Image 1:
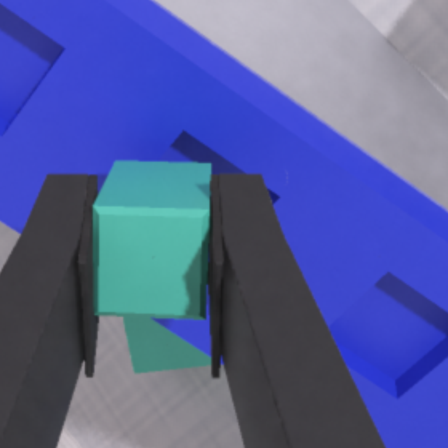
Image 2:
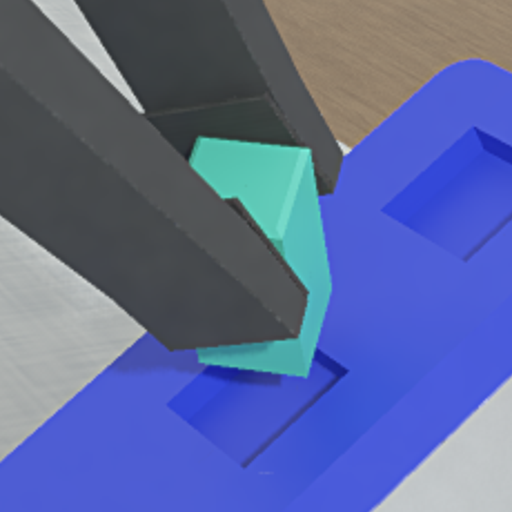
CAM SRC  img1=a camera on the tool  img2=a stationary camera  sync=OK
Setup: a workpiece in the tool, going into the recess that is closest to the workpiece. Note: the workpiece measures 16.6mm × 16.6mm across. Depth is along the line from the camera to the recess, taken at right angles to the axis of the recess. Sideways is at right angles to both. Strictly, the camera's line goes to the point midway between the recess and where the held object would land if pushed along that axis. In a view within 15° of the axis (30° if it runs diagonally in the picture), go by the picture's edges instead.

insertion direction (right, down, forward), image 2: [0.36, 0.71, 0.60]
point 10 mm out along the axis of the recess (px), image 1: (192, 233)
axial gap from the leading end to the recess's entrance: 7.2 mm

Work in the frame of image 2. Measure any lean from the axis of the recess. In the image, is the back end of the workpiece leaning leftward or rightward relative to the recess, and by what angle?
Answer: Rightward, 11°

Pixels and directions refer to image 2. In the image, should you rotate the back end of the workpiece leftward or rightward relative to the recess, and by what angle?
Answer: Leftward, 11°
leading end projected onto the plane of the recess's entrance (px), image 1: (166, 186)
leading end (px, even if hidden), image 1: (162, 207)

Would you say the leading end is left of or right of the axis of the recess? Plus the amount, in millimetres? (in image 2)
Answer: right, 6.1 mm

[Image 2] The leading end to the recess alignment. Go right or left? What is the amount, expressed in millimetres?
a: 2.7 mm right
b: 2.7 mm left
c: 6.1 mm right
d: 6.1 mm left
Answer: d
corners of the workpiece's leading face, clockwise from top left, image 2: (233, 284), (325, 296), (302, 374), (208, 362)
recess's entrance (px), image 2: (256, 388)

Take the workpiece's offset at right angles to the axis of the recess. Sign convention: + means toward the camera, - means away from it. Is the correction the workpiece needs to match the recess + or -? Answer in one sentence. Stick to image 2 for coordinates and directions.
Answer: The correction is +.

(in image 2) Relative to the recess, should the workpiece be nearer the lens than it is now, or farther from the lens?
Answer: Nearer

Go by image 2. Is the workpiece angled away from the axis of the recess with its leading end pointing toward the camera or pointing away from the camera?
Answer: away

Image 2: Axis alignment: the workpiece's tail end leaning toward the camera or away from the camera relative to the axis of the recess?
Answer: toward
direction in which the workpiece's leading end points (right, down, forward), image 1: [0.10, -0.23, 0.97]
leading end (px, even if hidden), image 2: (267, 328)

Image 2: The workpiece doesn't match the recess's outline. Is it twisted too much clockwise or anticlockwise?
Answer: anticlockwise
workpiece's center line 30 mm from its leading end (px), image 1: (151, 256)
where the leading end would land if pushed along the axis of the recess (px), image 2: (285, 359)
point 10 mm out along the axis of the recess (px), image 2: (230, 346)
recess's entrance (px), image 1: (196, 204)
